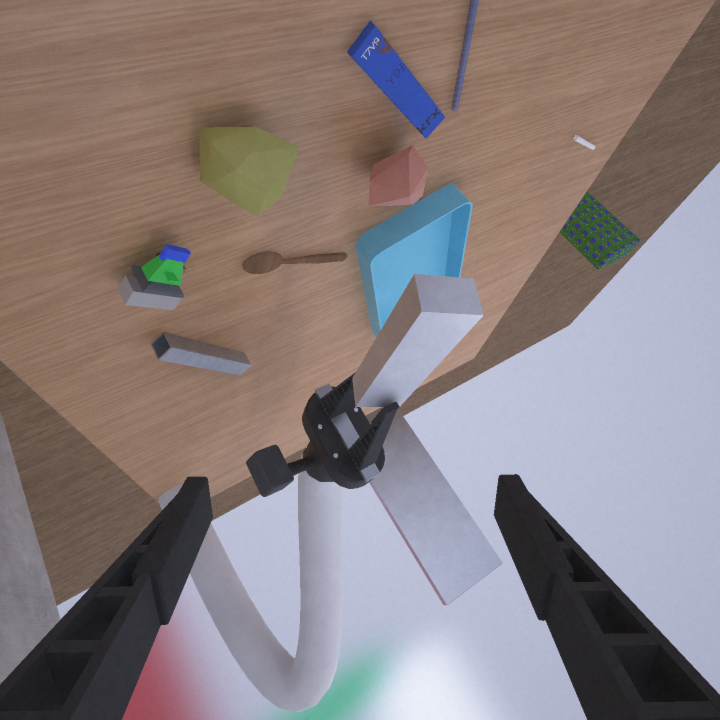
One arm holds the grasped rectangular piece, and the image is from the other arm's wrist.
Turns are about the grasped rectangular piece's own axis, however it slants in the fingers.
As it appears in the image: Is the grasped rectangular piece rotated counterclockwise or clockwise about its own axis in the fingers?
clockwise
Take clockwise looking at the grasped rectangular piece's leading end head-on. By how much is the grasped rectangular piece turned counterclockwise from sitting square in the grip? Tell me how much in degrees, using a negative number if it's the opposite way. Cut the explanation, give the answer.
-24.4
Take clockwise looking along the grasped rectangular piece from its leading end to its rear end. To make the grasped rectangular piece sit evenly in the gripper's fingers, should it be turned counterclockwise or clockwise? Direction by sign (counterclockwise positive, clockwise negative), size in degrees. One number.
24.4
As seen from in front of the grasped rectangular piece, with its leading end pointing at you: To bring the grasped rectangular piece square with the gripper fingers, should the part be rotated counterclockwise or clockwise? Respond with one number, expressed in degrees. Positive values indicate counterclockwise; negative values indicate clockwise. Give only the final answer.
24.4
